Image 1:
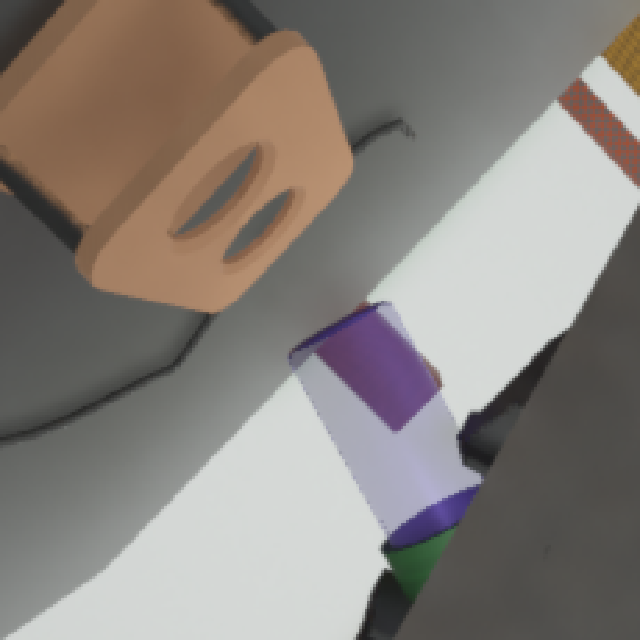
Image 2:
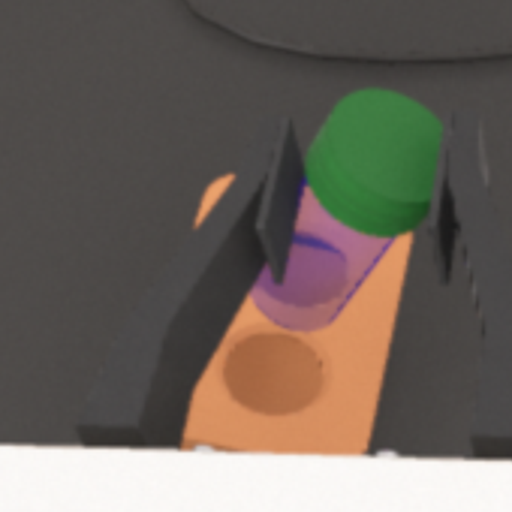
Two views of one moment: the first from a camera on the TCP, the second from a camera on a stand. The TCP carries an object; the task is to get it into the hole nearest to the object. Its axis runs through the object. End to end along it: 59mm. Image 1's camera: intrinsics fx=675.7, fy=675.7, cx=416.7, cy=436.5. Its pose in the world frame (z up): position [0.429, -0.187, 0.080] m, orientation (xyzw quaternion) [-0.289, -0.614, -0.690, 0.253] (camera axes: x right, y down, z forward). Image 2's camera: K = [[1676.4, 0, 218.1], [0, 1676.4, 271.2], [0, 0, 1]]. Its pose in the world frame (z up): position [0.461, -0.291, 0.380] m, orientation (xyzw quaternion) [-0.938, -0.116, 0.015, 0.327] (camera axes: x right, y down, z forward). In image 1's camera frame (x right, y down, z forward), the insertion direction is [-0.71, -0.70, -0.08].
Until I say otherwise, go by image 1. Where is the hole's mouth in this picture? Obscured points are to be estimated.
(223, 199)
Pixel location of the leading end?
(337, 327)
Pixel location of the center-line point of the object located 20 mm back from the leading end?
(384, 412)
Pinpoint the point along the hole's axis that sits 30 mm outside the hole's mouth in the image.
(330, 305)
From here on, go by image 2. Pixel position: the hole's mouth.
(274, 368)
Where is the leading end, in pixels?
(292, 289)
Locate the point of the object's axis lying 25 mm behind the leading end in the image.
(332, 232)
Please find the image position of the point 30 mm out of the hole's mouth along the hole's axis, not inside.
(283, 297)
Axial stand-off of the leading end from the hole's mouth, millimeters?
34.1 mm
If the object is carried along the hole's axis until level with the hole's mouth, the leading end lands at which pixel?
(281, 371)
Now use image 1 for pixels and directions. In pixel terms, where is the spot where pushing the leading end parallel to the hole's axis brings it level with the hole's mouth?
(216, 206)
